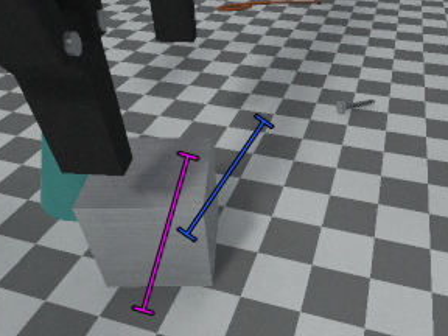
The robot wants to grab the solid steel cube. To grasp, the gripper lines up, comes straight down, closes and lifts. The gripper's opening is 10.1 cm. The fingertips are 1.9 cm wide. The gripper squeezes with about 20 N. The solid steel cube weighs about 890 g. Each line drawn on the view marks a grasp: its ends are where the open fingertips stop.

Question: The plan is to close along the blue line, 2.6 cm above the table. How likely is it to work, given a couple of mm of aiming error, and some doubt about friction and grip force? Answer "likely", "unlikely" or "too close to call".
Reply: unlikely
